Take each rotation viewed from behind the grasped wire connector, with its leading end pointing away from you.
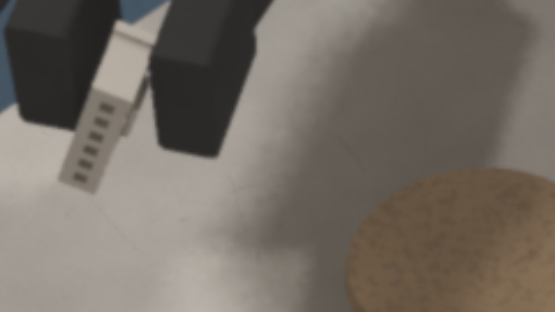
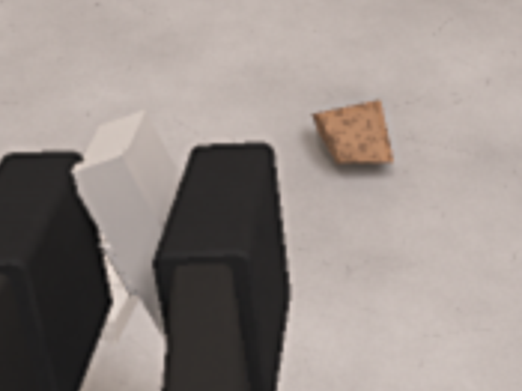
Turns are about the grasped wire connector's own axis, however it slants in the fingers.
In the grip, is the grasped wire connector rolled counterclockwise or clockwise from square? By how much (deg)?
18 deg counterclockwise
